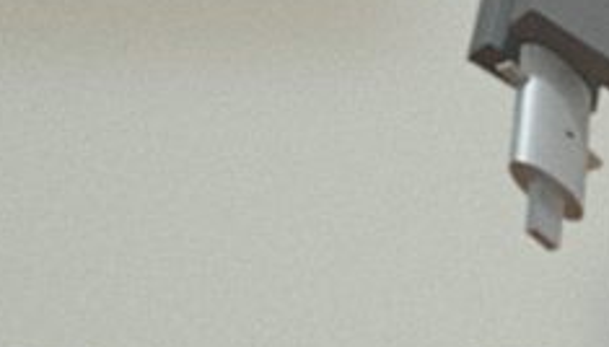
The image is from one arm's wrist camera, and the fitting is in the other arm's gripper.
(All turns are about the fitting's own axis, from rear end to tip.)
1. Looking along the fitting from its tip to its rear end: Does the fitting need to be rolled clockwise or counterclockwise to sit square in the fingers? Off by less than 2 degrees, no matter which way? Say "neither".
Counterclockwise
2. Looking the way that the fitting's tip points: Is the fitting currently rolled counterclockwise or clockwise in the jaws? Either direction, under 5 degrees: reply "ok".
Counterclockwise
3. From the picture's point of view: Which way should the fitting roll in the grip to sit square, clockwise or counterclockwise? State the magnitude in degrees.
Counterclockwise, 18.2 degrees
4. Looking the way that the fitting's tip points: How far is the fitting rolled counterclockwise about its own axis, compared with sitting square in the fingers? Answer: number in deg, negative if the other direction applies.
18.2
